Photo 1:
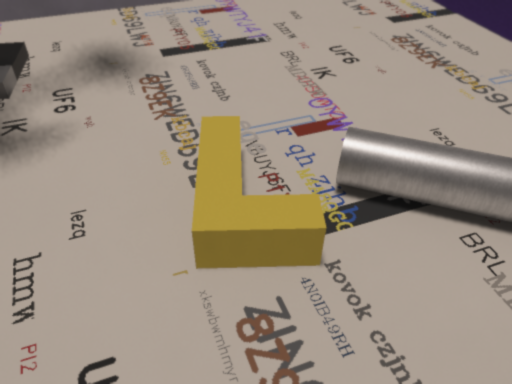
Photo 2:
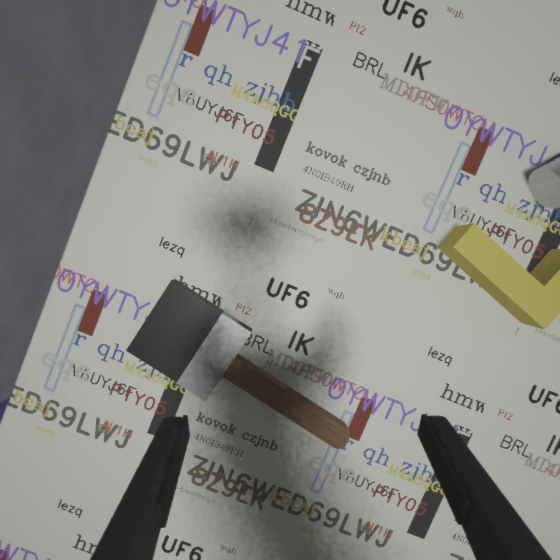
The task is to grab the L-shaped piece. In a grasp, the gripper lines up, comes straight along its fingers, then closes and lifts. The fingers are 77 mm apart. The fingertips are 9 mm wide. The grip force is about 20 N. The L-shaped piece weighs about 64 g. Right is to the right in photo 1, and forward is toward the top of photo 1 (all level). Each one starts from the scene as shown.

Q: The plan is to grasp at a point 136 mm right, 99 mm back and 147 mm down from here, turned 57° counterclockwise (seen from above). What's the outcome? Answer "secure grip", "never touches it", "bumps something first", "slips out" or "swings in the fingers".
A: secure grip

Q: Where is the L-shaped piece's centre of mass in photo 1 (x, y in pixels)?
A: (236, 196)

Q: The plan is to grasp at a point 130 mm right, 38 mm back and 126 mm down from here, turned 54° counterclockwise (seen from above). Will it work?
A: No.

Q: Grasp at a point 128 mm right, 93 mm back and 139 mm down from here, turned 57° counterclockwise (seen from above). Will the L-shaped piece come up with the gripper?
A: Yes.

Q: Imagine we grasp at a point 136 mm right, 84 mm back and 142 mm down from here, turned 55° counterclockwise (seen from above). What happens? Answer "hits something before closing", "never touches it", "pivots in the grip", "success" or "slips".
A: success

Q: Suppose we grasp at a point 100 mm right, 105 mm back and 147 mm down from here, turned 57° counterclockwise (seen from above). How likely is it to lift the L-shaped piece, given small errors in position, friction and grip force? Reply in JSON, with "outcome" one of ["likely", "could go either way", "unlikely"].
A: {"outcome": "unlikely"}

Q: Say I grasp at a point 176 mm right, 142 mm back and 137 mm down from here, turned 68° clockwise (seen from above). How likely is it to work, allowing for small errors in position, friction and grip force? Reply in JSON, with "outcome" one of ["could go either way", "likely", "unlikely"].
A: {"outcome": "could go either way"}

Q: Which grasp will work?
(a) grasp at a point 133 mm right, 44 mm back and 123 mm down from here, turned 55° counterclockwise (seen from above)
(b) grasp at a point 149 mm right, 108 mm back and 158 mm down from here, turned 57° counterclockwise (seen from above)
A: (b)
